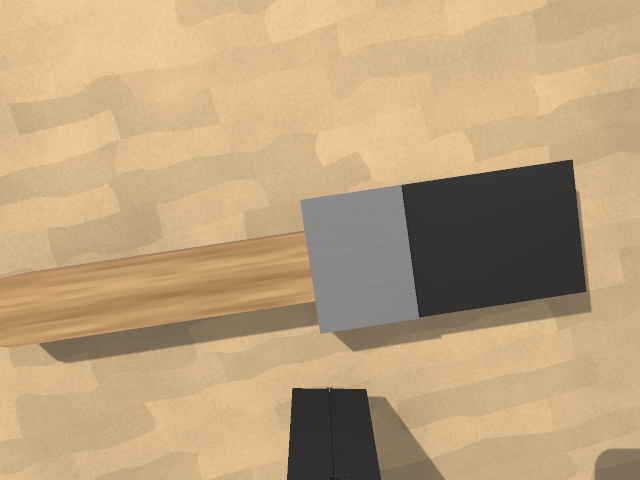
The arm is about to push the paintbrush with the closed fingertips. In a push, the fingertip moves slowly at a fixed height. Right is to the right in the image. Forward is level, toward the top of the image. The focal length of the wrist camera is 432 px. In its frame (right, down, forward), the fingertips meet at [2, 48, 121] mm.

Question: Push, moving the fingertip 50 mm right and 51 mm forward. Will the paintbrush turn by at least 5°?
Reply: Yes

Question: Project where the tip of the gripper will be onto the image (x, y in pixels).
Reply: [508, 229]

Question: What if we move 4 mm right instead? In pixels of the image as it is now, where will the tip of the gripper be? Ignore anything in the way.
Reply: [344, 409]

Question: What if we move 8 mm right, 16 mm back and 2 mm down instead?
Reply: [354, 459]
